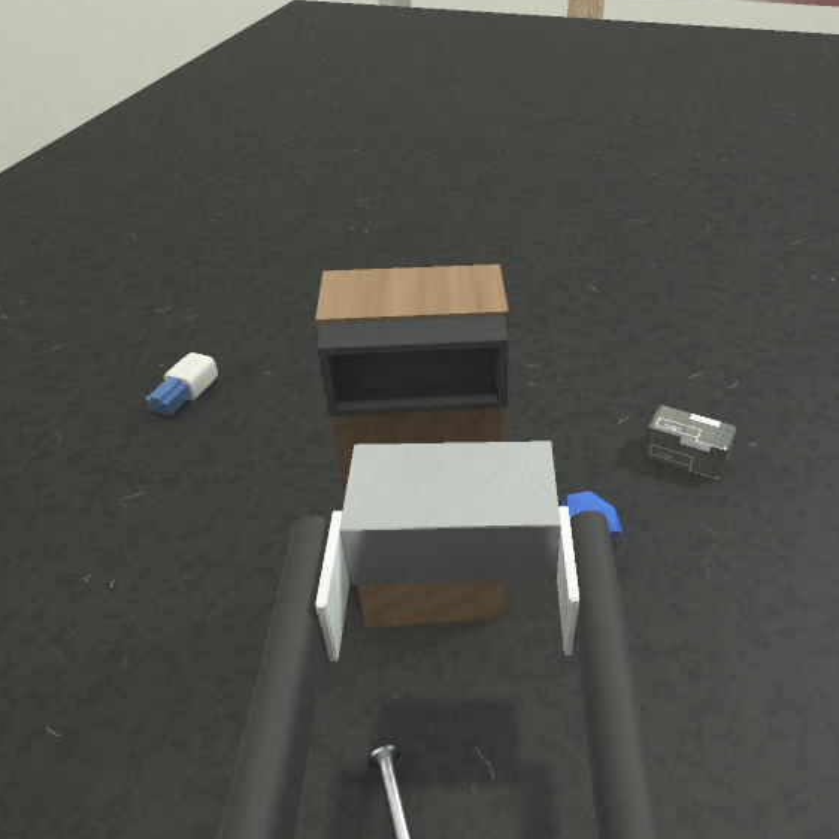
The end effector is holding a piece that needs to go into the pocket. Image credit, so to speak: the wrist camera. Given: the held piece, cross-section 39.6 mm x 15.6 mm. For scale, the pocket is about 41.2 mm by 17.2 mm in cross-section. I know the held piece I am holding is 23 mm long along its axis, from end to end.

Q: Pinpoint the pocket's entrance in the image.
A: (416, 379)

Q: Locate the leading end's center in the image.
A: (454, 470)

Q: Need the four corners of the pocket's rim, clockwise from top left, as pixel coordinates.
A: (327, 355), (499, 347), (498, 402), (336, 410)

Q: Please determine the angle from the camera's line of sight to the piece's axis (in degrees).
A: 43°

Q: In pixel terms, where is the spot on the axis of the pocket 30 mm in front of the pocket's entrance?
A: (417, 461)

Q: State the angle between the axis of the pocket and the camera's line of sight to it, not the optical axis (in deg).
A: 37°

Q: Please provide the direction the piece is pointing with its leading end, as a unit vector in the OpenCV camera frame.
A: [-0.03, -0.62, 0.79]

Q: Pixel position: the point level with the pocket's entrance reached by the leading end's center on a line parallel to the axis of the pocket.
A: (446, 361)

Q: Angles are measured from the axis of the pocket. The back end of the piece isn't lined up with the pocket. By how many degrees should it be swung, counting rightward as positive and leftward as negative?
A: +4°

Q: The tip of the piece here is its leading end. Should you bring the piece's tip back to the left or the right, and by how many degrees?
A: The left, 4°

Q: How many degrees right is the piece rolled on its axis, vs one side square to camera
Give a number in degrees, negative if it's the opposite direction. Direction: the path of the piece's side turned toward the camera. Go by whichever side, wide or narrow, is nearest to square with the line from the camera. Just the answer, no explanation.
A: -3

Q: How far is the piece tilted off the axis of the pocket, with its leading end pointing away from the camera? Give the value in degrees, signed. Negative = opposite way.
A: 0

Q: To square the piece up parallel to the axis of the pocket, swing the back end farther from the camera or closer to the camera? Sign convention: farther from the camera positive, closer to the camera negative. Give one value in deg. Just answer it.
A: 0

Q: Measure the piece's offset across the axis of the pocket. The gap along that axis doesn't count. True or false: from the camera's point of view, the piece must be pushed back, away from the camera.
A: True

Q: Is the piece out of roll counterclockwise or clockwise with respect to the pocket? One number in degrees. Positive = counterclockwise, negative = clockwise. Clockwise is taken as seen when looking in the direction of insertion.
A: 0
